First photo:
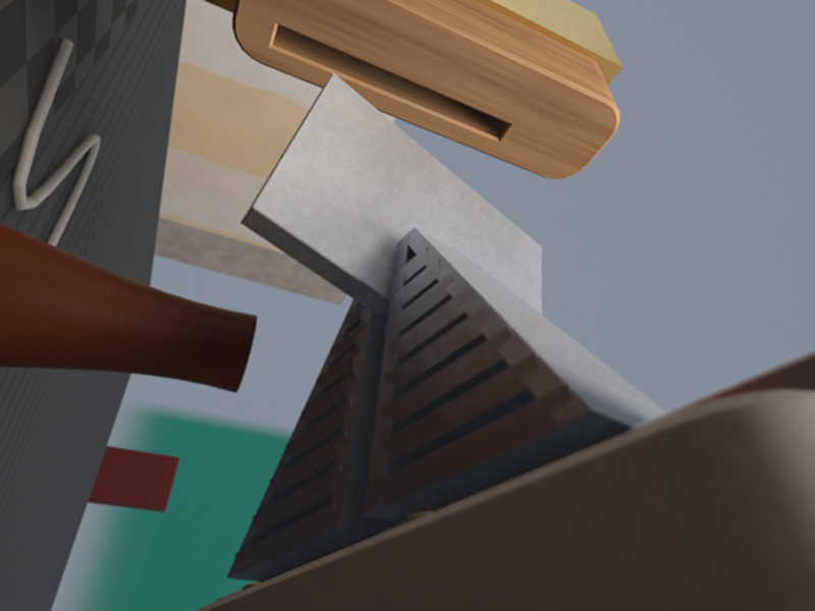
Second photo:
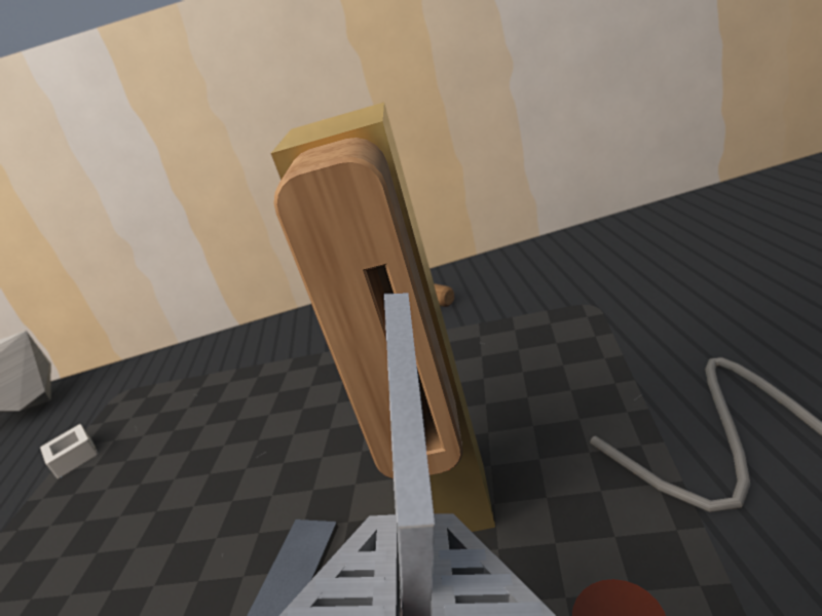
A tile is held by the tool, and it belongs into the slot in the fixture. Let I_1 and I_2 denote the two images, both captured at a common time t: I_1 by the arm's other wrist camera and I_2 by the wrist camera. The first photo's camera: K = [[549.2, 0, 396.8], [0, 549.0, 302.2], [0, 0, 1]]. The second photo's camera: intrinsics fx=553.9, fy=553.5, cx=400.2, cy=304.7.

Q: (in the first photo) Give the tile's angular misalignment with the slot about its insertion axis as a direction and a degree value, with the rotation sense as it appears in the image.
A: clockwise 14 deg
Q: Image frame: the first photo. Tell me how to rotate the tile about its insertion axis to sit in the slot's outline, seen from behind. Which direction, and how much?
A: Counterclockwise, 14 degrees
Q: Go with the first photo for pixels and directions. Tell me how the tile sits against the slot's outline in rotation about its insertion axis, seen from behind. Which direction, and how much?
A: Clockwise, 14 degrees
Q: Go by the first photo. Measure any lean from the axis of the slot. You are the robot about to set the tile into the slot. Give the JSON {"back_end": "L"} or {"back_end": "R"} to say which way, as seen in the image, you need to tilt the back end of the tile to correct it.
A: {"back_end": "R"}
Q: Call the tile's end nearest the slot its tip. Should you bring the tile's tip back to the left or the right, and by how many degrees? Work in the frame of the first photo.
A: The left, 10°
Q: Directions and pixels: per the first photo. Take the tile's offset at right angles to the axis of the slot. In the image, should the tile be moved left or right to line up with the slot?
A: Left
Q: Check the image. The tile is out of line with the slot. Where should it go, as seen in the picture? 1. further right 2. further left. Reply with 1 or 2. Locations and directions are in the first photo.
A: 2
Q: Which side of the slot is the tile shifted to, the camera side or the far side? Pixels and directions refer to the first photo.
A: The far side, 5.4 mm.
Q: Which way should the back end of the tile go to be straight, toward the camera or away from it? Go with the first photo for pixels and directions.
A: Away from the camera, by 6°.
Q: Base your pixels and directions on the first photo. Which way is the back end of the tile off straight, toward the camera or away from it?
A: Toward the camera, by 6°.
